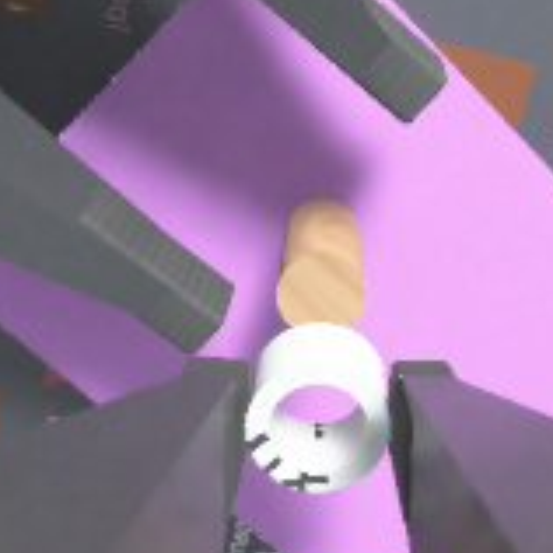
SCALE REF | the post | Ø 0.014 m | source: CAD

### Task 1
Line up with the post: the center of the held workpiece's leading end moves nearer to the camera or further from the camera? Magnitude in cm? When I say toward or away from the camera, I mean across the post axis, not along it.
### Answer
1.50 cm nearer
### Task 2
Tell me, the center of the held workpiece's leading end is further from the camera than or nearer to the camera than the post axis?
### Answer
further
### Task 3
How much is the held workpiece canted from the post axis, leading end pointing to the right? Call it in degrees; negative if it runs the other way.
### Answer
0
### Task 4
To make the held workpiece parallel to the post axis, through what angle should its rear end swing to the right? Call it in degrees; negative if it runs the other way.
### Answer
0
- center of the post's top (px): (321, 296)
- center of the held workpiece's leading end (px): (319, 383)
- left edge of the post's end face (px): (276, 296)
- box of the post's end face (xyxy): [276, 254, 366, 337]
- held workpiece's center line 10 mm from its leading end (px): (318, 413)
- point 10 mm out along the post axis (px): (321, 322)
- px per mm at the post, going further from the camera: 6.0
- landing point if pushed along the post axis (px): (319, 382)
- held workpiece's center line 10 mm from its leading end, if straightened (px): (318, 413)
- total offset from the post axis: 1.50 cm
